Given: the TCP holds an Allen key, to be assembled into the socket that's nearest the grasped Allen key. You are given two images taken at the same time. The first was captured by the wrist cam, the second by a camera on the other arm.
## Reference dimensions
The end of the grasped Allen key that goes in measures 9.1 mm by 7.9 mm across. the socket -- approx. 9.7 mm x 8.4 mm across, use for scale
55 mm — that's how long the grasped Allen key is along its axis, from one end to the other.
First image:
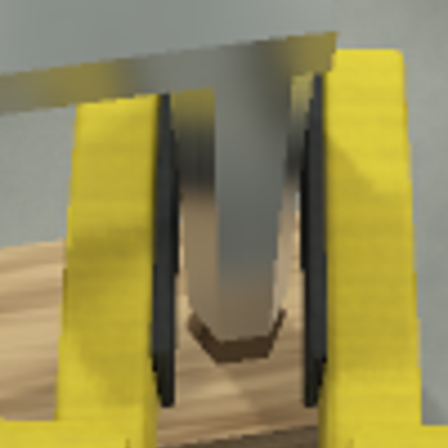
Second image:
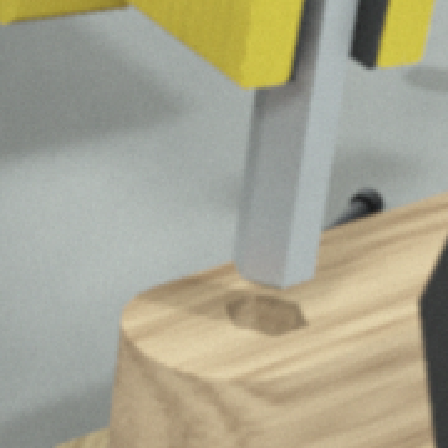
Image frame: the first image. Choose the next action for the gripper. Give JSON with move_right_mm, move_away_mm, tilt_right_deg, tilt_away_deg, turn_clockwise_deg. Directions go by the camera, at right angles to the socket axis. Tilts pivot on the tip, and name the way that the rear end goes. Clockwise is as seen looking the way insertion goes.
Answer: {"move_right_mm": -0.2, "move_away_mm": -0.1, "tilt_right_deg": 0, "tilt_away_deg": 1, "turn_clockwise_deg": 0}
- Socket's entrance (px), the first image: [235, 319]
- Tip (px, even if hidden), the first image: [237, 299]
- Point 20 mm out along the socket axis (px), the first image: [237, 237]
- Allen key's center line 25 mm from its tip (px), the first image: [239, 185]
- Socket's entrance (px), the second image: [266, 314]
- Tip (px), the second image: [271, 272]
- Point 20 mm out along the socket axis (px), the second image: [291, 147]
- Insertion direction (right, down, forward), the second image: [-0.06, 0.85, 0.52]
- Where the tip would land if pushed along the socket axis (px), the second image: [265, 315]
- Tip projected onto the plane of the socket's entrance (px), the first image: [237, 318]
